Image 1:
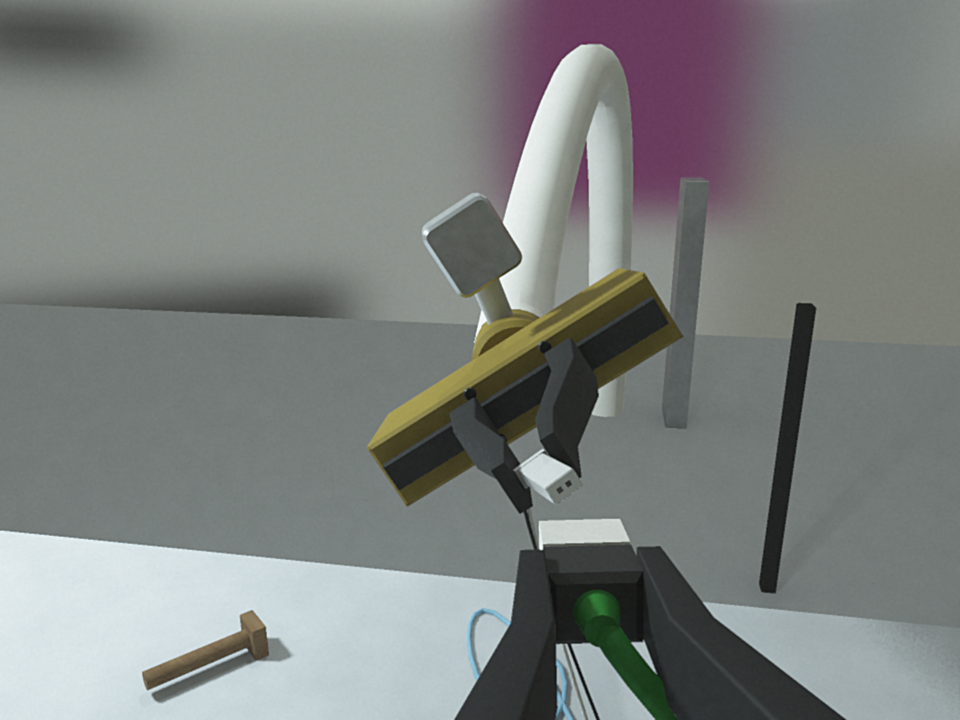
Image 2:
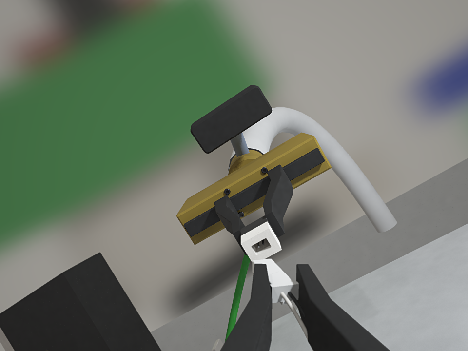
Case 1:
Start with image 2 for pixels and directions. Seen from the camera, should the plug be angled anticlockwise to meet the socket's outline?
Yes

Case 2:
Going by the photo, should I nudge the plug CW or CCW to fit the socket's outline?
Nudge it 31° CCW.

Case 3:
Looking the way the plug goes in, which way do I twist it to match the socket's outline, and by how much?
Counterclockwise, 31°

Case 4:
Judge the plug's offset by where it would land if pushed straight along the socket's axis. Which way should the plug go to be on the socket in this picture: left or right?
right

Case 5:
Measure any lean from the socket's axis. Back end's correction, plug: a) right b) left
b

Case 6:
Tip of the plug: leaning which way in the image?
Left

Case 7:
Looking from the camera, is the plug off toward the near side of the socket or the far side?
Near side
